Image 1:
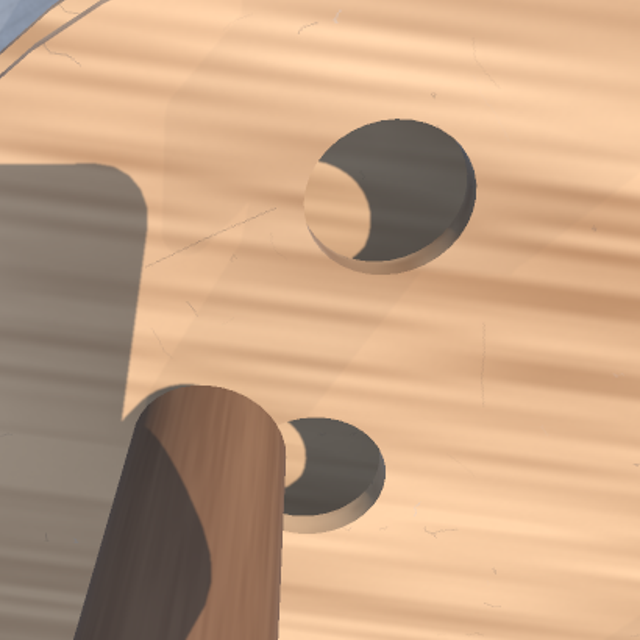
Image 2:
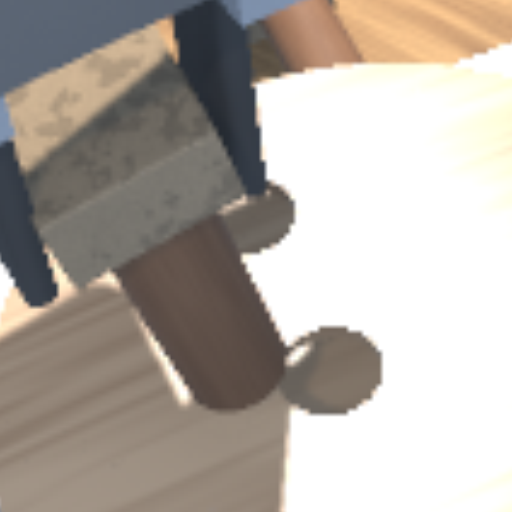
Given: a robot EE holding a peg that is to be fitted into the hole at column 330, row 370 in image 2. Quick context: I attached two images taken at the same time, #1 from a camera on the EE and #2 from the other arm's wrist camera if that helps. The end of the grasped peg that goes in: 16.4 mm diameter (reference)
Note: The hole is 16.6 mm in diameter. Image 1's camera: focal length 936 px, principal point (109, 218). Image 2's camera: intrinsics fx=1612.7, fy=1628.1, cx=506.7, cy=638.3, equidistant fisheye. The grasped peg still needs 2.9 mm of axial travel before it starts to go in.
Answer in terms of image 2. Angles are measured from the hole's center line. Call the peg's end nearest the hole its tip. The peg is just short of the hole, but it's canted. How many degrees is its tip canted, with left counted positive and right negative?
-9°

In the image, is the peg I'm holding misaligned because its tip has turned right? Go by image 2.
Yes

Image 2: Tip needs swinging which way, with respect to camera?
Toward the camera.

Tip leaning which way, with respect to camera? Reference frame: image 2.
Away from the camera.
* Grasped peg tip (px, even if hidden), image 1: (209, 442)
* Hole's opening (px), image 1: (311, 477)
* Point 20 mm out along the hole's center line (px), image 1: (344, 619)
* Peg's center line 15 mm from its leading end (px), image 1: (193, 540)
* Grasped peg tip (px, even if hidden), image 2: (238, 368)
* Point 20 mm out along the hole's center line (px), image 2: (316, 290)
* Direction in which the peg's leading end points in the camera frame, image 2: [0.14, 0.35, 0.93]
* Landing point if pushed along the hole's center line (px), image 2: (240, 378)
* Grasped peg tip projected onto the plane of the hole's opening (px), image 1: (207, 426)

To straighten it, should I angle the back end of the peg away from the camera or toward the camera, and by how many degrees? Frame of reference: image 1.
Away from the camera, 3 degrees

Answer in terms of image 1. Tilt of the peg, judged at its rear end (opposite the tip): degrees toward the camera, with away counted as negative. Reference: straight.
3°
